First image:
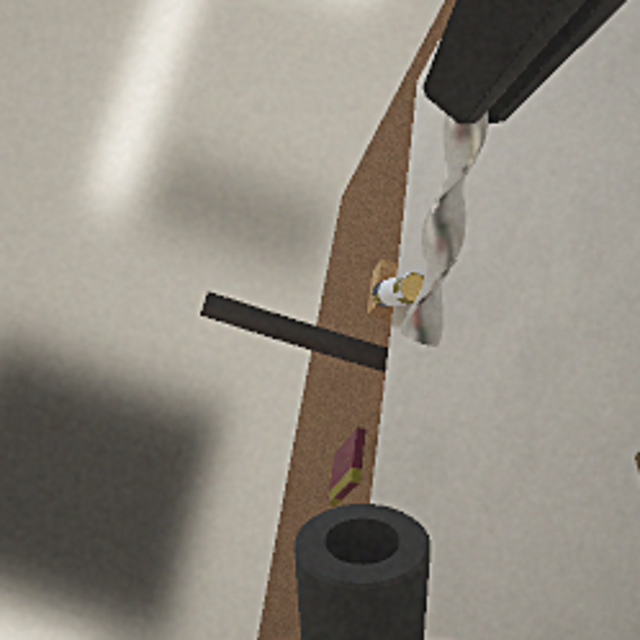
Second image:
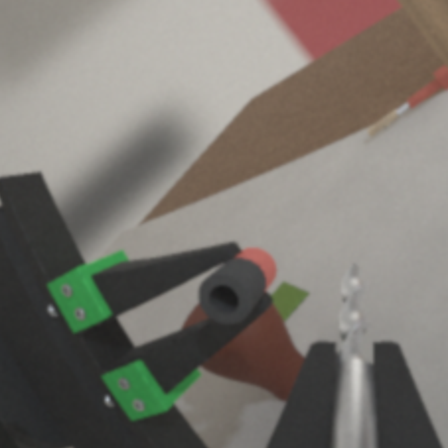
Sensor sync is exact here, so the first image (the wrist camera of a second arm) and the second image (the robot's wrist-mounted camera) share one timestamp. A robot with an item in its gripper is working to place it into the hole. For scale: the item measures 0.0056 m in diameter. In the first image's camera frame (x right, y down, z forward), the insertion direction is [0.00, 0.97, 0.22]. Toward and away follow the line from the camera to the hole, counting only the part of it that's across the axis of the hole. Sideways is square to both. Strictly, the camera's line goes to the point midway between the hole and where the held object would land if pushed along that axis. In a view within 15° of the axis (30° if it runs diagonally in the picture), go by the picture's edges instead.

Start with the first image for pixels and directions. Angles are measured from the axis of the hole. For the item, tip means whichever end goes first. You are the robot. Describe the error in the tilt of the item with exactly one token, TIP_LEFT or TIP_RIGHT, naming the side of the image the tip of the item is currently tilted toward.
TIP_LEFT
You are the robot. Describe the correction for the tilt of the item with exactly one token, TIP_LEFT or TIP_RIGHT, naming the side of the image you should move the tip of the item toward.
TIP_RIGHT
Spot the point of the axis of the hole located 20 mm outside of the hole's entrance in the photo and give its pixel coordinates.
[362, 358]
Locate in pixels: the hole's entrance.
[362, 540]
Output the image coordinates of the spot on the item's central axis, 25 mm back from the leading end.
[458, 159]
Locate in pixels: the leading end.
[420, 339]
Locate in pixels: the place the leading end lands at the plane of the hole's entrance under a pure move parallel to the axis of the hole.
[418, 395]
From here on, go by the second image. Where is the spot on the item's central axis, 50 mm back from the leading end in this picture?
[354, 434]
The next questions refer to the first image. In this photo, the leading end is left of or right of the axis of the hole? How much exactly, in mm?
Right, 6.0 mm
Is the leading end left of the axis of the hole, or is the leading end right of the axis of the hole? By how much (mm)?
Right, 6.0 mm
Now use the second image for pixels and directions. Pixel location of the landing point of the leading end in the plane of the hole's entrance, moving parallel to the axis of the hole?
[356, 265]
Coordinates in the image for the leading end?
[355, 274]
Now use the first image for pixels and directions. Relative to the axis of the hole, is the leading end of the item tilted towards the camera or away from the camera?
Away
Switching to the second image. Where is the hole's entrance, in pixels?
[224, 299]
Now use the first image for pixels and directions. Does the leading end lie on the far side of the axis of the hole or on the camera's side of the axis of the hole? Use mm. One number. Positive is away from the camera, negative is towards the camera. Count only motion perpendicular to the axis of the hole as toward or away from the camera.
32.1
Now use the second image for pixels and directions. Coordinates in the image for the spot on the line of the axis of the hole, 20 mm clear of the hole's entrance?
[196, 326]
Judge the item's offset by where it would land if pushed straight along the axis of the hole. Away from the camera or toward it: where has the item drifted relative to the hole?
Toward it
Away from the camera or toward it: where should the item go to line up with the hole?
Away from it
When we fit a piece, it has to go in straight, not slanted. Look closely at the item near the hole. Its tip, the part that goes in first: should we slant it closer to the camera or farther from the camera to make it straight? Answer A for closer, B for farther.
B
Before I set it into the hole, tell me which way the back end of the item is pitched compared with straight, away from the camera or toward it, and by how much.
Away from the camera by 7.6°
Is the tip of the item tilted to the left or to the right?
The tip is tilted to the left.
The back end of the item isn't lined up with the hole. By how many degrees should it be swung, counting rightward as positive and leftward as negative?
-7.0°
